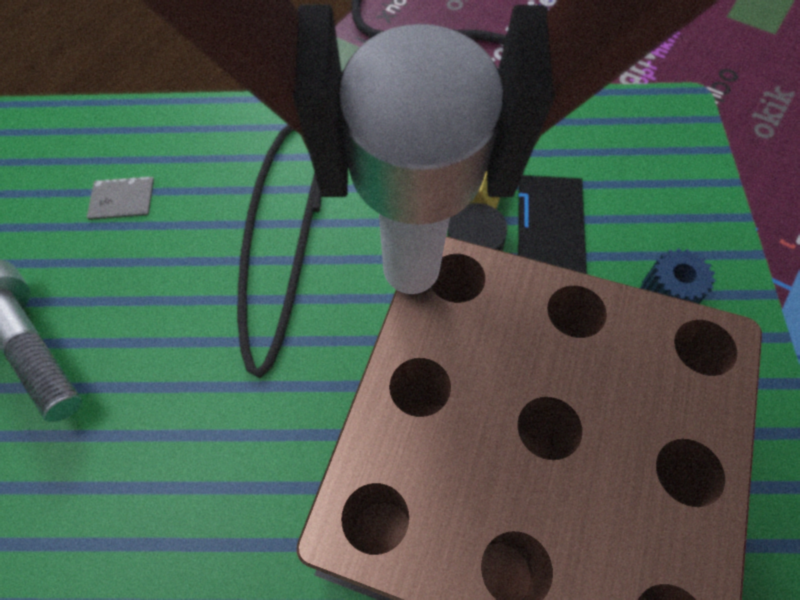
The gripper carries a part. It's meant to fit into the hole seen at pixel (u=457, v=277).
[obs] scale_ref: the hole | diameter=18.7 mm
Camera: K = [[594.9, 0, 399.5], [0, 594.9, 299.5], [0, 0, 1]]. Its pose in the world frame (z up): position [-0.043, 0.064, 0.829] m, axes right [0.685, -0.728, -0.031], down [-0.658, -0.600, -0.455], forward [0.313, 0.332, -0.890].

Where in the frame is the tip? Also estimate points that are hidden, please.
(411, 267)

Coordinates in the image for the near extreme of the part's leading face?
(409, 291)

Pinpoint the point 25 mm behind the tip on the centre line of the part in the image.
(412, 239)

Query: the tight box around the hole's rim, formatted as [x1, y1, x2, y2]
[428, 253, 485, 302]

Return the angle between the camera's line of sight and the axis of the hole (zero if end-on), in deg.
29

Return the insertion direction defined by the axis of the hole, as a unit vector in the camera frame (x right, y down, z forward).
[0.03, 0.46, 0.89]

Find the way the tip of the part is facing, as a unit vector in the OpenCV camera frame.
[0.00, 0.27, 0.96]

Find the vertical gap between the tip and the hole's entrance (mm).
4.7

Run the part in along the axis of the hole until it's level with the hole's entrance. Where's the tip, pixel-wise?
(411, 275)

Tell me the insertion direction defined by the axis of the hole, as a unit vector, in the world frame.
[0.00, 0.00, -1.00]

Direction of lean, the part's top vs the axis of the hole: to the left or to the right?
Right

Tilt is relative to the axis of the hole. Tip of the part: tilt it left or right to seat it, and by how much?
Right by 2°

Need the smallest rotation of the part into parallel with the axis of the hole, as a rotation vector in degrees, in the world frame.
[-9, 7, 0]

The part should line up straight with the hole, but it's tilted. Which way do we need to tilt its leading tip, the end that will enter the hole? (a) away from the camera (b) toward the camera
b

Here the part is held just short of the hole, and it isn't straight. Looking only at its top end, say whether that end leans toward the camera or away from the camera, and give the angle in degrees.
Toward the camera, 11°

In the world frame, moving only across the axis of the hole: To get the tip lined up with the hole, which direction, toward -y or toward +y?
-y

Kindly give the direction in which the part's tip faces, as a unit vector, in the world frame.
[0.12, 0.15, -0.98]
